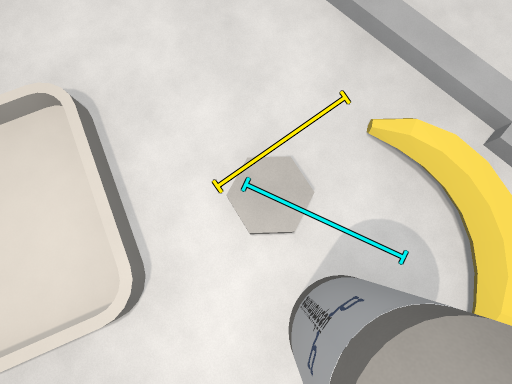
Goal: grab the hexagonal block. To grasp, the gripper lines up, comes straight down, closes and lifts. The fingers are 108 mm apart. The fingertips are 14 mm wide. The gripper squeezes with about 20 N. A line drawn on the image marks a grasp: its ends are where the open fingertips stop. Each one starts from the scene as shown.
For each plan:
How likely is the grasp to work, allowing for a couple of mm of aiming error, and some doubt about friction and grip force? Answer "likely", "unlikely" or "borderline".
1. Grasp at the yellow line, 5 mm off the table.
unlikely
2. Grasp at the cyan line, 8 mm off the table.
unlikely
